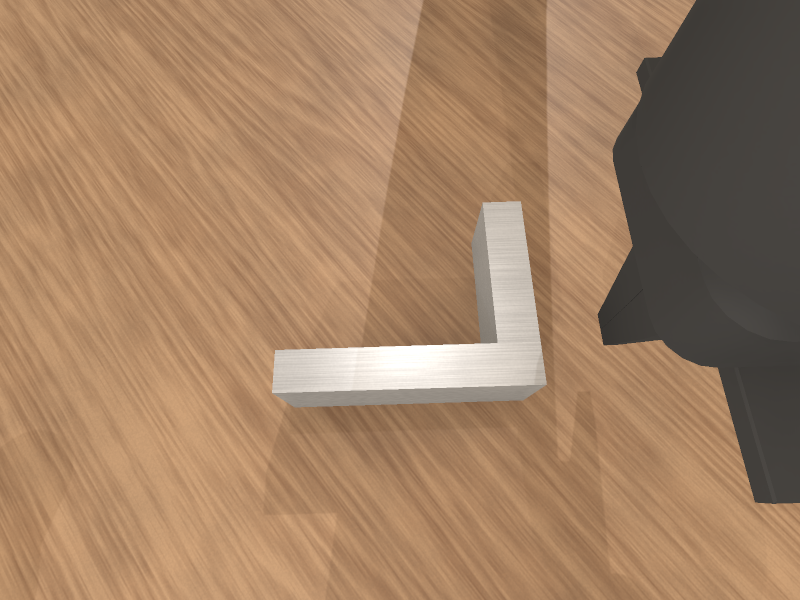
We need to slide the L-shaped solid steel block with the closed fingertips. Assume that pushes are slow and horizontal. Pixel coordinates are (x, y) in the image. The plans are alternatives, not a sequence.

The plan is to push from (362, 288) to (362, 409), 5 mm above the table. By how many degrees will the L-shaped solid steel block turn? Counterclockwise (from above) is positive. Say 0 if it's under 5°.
27

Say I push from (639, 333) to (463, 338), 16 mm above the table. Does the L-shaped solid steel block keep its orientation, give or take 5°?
Yes

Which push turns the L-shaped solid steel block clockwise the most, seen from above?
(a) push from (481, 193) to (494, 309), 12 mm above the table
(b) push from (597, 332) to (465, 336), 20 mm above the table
(a)
